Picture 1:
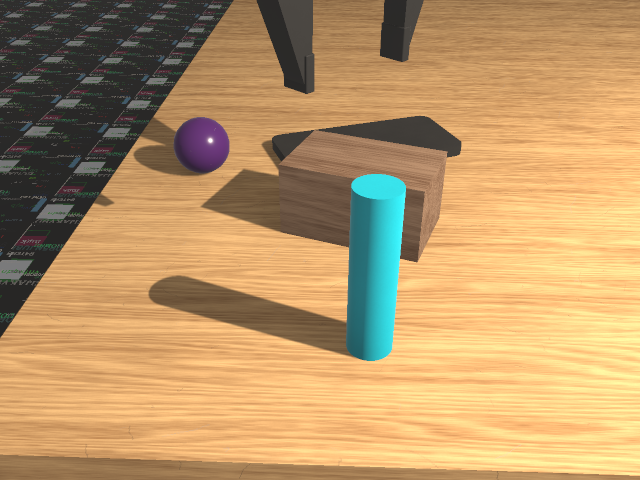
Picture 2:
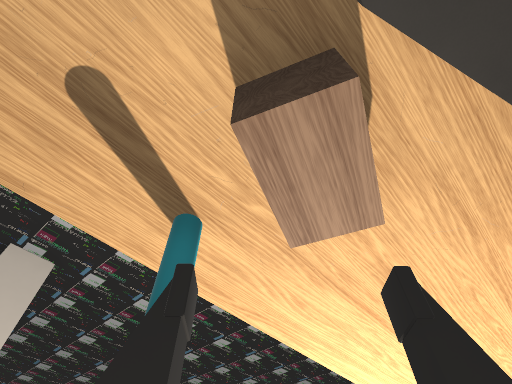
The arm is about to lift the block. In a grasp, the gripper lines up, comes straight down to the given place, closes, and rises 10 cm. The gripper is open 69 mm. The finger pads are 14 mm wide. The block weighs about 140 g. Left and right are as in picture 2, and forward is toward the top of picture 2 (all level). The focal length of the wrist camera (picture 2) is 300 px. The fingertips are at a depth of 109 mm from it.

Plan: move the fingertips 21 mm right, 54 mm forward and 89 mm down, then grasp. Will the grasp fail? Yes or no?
Yes

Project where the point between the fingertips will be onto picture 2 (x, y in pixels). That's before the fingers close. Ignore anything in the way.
(325, 54)

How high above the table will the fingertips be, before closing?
15 mm

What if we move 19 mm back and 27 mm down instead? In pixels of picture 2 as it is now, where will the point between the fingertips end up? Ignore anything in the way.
(283, 255)

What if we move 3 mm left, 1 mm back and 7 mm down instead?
(282, 264)

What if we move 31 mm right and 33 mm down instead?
(354, 216)

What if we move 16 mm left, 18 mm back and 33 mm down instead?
(249, 244)

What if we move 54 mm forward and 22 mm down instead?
(297, 113)

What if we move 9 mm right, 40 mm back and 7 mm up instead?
(307, 348)

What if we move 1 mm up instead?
(291, 280)

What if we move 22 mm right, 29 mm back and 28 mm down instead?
(326, 265)
